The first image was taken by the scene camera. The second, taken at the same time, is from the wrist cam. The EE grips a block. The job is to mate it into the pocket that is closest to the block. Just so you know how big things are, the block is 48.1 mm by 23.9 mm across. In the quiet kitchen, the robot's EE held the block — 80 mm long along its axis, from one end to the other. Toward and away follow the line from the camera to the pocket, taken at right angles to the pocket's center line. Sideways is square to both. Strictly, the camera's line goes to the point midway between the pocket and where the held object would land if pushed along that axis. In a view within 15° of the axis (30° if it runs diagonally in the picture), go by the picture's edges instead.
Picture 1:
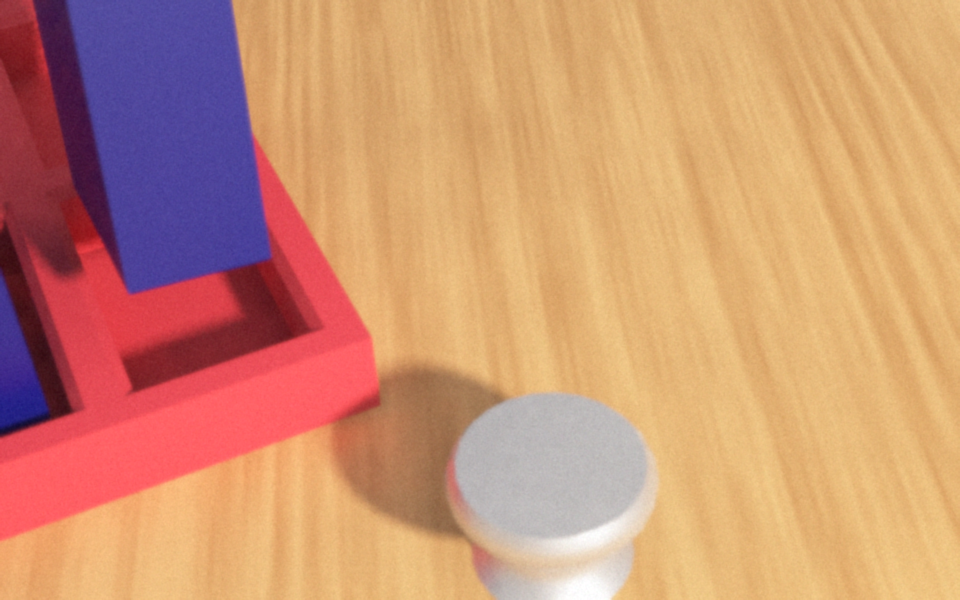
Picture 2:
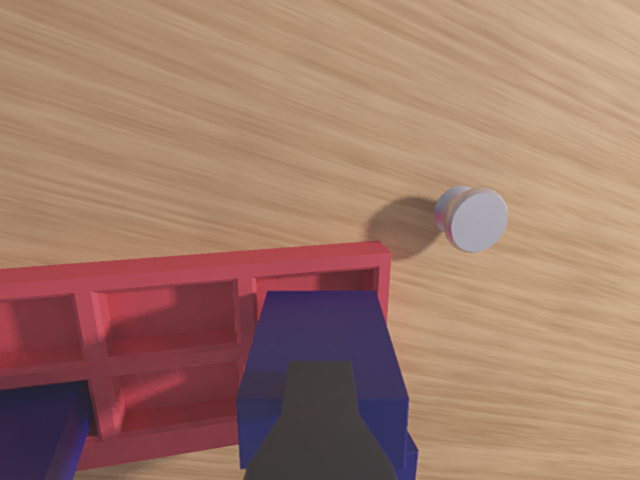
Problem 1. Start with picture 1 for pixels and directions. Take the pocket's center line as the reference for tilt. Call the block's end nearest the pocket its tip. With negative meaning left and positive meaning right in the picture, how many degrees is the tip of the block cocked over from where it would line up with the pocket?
-3°

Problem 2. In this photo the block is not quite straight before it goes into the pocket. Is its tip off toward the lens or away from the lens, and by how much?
Toward the lens, 14°
